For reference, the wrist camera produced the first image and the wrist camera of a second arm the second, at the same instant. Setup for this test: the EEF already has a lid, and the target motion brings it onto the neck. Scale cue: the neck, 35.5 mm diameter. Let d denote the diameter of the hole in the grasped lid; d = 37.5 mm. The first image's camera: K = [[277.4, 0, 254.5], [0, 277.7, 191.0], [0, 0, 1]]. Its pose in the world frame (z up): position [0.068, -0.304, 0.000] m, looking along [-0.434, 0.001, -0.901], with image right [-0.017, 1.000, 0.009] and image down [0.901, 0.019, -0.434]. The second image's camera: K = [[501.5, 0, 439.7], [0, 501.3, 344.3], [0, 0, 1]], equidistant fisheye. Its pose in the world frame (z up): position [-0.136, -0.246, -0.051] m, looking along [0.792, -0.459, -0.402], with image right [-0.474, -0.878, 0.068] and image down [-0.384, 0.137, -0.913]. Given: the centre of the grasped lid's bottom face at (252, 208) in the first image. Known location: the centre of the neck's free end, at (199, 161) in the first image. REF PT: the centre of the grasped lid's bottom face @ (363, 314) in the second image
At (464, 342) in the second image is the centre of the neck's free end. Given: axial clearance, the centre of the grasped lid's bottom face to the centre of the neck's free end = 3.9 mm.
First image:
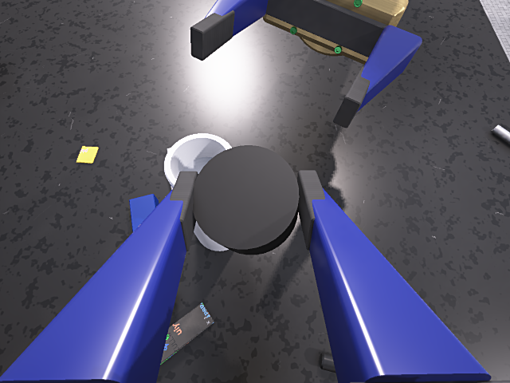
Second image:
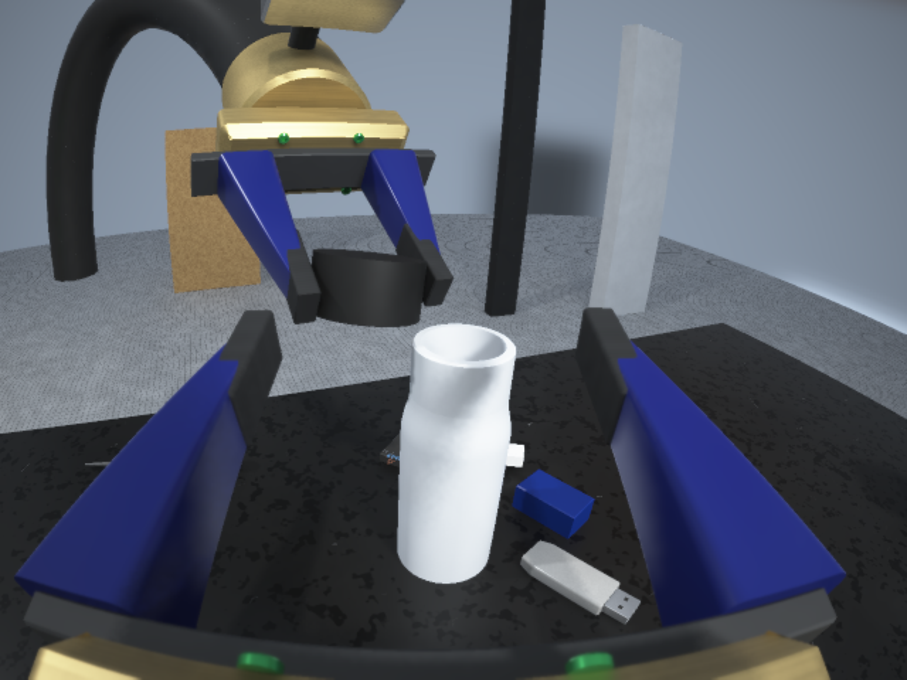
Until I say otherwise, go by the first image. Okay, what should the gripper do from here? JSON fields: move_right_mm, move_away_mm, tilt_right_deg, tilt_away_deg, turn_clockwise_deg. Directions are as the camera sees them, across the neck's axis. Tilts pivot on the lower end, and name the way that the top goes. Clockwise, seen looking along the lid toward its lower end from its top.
{"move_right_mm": -19.7, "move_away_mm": 31.6, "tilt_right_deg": 10, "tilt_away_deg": 5, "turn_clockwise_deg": 0}
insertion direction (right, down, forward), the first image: [-0.01, 0.43, 0.90]
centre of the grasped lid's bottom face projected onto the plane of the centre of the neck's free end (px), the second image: (363, 324)
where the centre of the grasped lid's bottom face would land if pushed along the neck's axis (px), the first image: (252, 211)
